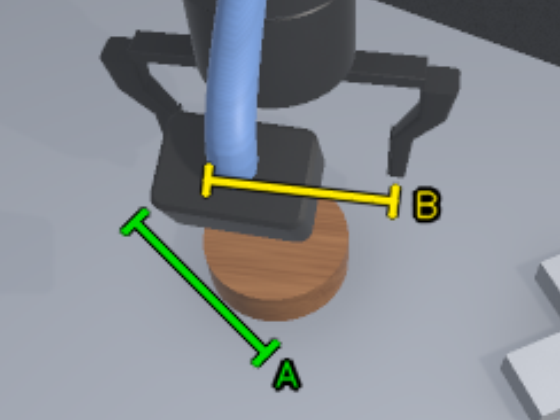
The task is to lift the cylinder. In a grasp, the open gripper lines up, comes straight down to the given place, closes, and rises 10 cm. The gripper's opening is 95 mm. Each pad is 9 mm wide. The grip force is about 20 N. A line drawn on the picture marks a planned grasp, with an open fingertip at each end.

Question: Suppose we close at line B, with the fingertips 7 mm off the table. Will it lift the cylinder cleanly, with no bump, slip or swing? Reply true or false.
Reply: false
